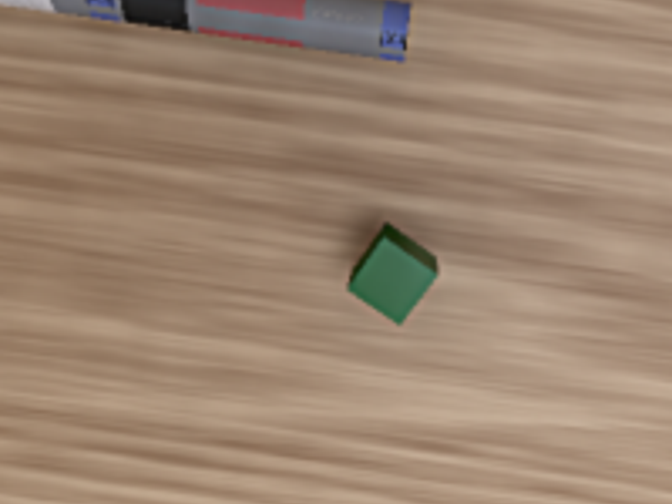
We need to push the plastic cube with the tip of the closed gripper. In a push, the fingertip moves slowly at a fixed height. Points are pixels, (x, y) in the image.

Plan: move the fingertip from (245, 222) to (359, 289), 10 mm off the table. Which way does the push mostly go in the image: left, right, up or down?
right

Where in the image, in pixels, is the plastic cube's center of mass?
(393, 273)

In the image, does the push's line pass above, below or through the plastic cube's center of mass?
Below it

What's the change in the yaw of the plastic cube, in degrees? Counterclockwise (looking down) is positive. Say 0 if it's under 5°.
42
